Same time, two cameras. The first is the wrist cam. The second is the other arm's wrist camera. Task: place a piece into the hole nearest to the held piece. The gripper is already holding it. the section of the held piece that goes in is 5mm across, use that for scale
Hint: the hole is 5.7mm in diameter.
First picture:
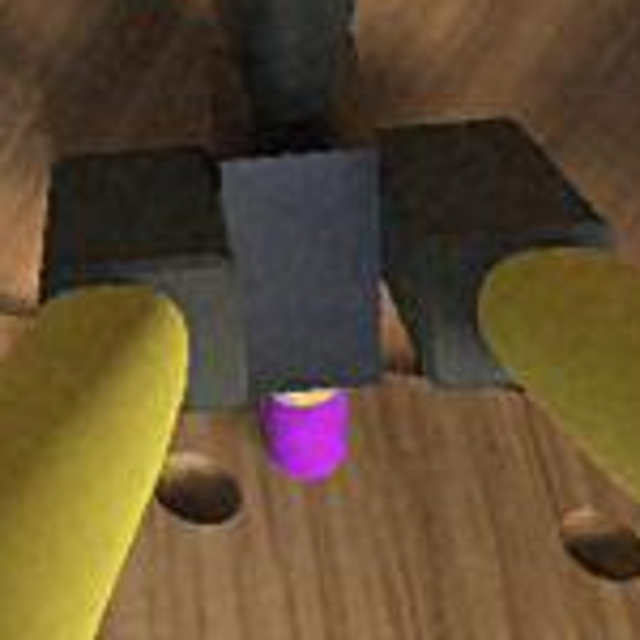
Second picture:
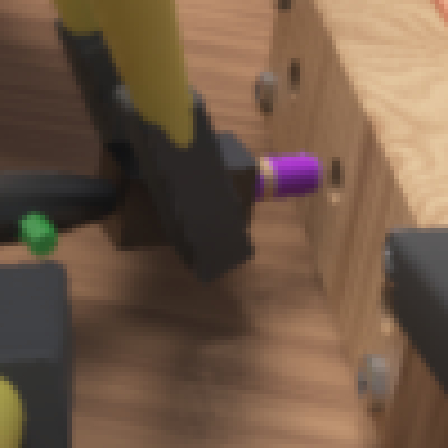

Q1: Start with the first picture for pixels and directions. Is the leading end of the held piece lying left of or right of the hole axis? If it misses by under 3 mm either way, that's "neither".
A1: Right
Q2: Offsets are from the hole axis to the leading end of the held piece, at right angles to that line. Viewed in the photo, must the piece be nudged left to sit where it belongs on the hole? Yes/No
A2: Yes
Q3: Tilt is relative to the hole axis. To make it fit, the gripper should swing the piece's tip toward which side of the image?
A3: Left
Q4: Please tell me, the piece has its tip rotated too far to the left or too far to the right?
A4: Too far to the right.
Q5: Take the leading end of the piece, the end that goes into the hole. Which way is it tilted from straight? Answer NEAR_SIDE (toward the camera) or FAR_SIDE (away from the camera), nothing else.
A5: FAR_SIDE
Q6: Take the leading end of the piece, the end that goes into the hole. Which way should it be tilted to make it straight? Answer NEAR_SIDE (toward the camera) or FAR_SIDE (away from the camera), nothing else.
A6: NEAR_SIDE
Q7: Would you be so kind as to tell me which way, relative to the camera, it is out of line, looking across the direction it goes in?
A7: Away from the camera
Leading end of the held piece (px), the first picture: (304, 452)
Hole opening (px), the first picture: (196, 488)
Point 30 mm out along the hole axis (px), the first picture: (338, 91)
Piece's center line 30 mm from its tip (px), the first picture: (287, 64)
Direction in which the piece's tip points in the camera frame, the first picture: [0.09, 0.82, 0.56]
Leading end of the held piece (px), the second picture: (312, 174)
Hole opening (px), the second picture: (335, 180)
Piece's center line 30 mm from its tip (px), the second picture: (92, 199)
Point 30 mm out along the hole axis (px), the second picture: (87, 169)
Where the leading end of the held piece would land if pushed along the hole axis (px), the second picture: (318, 175)
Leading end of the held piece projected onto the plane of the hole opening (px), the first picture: (301, 461)
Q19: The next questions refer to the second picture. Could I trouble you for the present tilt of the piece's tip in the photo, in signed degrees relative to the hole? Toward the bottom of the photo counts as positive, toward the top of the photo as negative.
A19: -8°
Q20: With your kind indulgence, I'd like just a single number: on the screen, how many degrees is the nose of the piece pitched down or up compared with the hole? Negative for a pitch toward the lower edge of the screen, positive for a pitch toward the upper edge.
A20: +8°
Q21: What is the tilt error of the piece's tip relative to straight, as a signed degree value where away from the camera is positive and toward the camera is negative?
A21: +16°
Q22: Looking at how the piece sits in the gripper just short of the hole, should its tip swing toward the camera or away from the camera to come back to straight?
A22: Its tip should swing 16° toward the camera.
